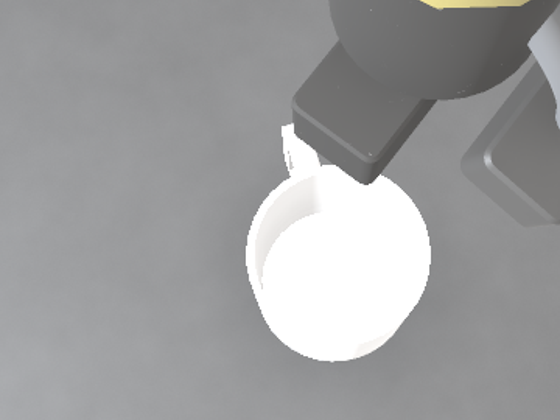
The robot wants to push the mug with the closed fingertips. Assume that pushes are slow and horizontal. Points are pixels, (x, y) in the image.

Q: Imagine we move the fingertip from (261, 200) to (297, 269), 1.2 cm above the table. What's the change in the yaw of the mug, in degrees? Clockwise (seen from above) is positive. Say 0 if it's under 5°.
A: -18
